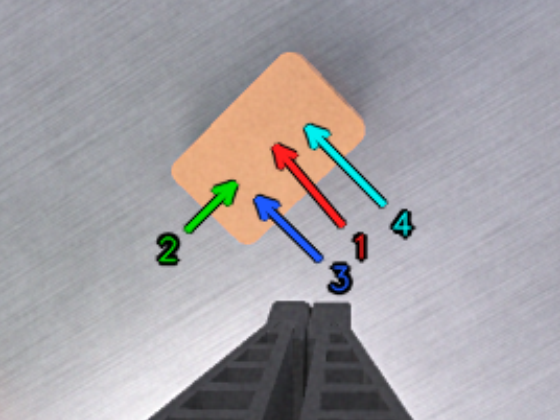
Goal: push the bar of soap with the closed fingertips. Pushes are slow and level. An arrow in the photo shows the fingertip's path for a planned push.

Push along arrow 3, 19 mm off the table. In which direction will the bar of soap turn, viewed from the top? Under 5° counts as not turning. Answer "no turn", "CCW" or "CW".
CW
